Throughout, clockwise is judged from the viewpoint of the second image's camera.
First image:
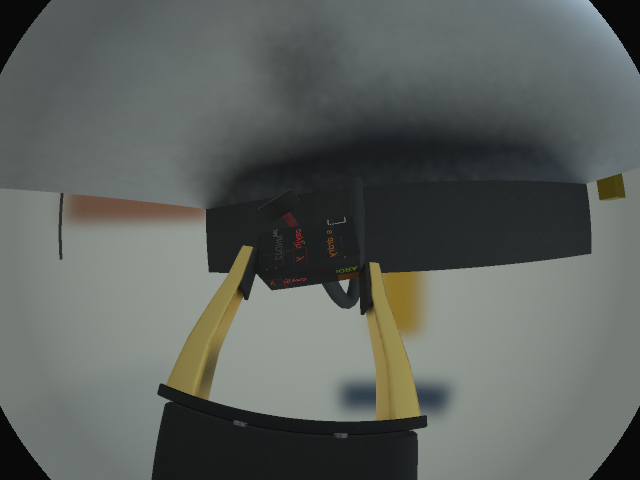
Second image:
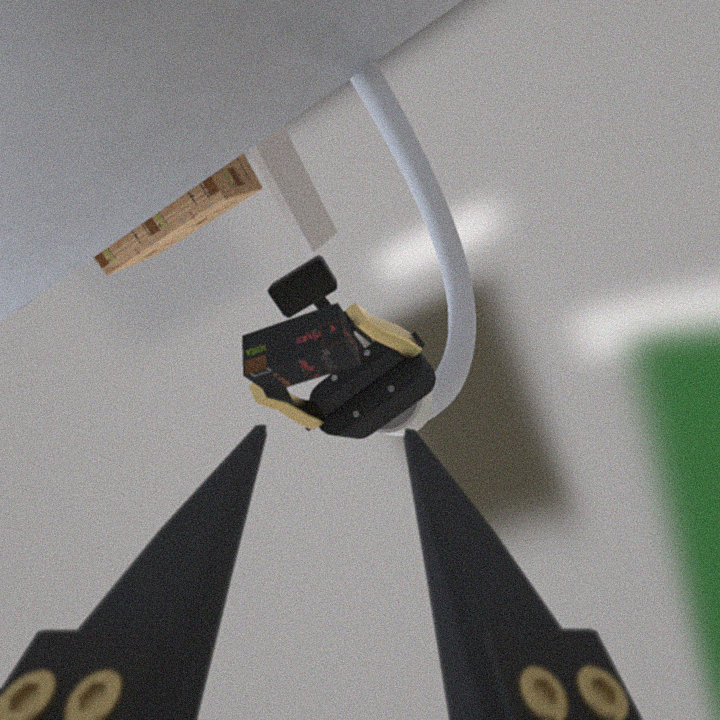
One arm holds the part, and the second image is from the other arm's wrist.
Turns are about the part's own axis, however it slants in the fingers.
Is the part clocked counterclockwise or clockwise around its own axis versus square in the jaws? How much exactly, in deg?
Clockwise, 17 degrees

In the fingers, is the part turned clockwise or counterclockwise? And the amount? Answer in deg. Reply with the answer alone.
Clockwise, 17 degrees
